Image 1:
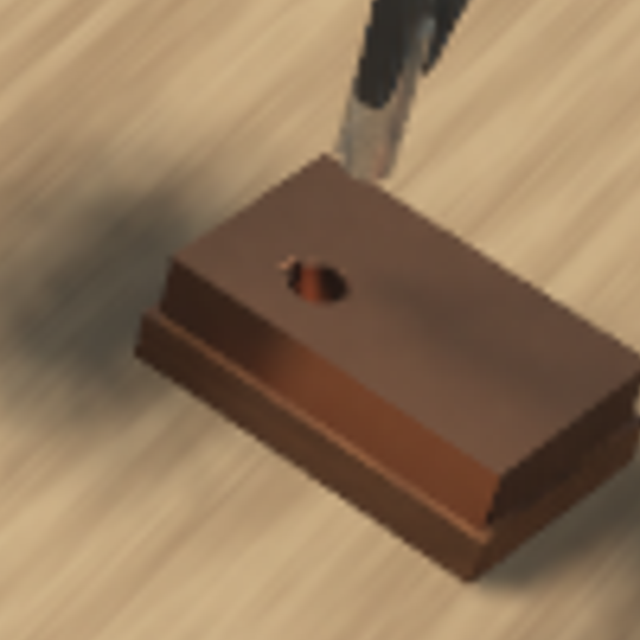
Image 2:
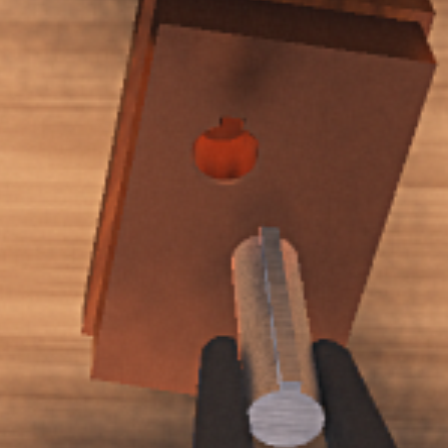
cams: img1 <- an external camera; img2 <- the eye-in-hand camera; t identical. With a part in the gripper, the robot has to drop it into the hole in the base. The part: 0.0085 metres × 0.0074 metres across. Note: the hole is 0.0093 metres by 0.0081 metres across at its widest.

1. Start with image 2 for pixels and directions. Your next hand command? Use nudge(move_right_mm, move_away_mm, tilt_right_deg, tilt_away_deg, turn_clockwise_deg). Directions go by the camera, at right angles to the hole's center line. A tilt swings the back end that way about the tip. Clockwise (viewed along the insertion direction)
nudge(-3.1, -1.5, 0, 0, 6)
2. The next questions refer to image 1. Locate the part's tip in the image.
(367, 163)
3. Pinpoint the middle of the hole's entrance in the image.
(319, 281)
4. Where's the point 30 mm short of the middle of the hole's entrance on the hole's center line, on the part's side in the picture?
(364, 113)
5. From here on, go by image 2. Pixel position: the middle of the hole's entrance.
(226, 155)
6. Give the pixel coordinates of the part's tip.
(264, 261)
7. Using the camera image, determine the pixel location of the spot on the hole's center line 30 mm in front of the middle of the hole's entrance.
(241, 314)
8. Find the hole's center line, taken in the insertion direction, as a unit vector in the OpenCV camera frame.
[0.09, -0.48, 0.87]
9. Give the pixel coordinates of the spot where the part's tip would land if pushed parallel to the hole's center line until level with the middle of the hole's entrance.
(251, 163)
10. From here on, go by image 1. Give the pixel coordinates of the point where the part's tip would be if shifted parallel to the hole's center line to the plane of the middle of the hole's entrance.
(337, 273)
